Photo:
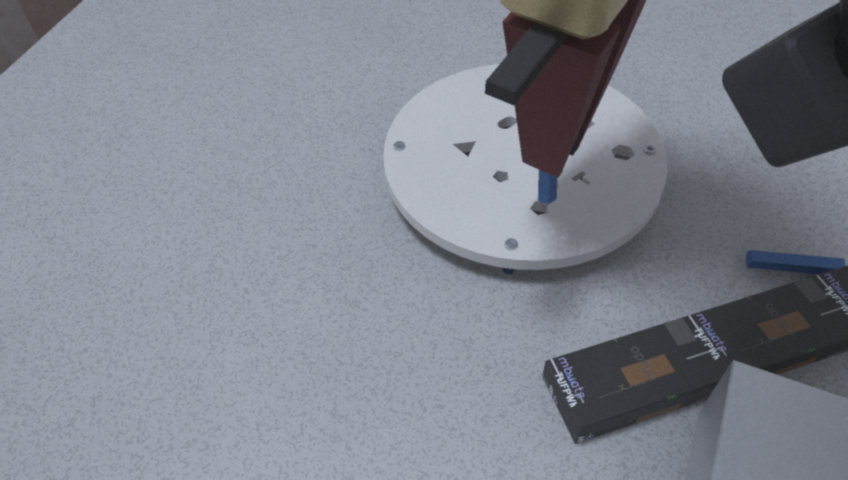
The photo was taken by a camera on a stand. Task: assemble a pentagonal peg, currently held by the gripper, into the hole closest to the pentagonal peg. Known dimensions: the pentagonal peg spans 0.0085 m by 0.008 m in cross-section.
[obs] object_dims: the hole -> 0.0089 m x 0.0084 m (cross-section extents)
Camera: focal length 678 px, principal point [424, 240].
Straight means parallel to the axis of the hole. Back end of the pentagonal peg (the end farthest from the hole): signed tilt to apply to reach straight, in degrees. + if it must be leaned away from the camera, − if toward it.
-9°

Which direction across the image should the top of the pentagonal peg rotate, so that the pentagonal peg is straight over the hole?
Right

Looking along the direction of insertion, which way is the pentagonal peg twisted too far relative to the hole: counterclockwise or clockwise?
counterclockwise

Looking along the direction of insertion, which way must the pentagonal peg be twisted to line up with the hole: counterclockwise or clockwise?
clockwise

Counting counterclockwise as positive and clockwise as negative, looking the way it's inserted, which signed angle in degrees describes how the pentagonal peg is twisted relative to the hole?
19°

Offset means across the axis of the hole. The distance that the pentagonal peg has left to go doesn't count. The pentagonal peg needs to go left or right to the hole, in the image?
Left

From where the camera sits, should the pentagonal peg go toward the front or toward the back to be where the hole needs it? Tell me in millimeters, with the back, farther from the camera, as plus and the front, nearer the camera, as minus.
+4.2 mm
